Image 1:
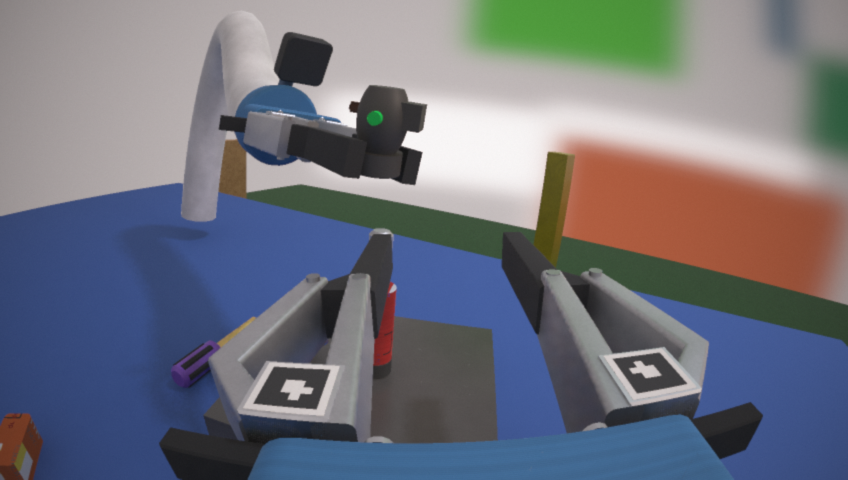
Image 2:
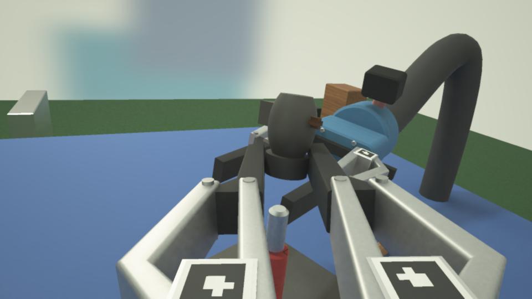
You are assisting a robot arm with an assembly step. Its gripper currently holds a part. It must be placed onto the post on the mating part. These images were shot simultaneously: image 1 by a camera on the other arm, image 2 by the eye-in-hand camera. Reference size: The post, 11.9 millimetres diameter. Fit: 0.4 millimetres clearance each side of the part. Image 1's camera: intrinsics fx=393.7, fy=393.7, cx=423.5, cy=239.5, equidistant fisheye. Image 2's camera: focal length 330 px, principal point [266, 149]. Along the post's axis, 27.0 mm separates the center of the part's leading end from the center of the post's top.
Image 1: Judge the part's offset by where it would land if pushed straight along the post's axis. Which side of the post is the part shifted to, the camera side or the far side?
The far side, 8.3 mm.
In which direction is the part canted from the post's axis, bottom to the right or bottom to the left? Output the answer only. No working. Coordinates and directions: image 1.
Left
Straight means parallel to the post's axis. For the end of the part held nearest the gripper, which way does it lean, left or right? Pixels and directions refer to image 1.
right
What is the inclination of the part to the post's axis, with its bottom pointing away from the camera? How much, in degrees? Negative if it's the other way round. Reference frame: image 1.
8
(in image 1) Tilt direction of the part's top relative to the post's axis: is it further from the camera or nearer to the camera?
Nearer
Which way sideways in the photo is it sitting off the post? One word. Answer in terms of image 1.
left
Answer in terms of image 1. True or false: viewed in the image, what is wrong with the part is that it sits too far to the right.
False
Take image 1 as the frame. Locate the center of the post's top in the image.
[381, 230]
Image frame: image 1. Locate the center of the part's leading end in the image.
[376, 172]
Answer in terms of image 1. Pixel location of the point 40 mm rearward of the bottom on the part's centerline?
[386, 90]
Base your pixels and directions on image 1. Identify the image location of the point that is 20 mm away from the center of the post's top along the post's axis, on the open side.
[384, 189]
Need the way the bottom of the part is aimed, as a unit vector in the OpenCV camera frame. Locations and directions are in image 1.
[-0.15, 0.90, 0.41]
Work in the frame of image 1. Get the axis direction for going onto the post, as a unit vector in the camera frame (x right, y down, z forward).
[-0.09, 0.96, 0.28]
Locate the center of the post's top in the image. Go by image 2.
[279, 208]
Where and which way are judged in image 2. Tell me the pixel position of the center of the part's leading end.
[284, 173]
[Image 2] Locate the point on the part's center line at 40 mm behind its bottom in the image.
[296, 98]
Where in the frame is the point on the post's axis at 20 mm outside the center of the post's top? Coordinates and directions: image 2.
[283, 177]
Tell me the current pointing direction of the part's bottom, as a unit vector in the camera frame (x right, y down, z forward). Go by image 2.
[-0.13, 0.97, 0.21]
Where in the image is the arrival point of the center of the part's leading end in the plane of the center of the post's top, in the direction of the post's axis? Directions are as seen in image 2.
[279, 217]
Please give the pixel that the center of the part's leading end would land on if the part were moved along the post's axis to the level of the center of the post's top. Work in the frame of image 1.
[372, 225]
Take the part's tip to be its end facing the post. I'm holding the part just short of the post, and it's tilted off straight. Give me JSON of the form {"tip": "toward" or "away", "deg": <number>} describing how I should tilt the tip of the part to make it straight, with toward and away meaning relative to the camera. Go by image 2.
{"tip": "away", "deg": 9}
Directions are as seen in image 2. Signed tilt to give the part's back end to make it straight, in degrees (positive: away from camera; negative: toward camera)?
-9°
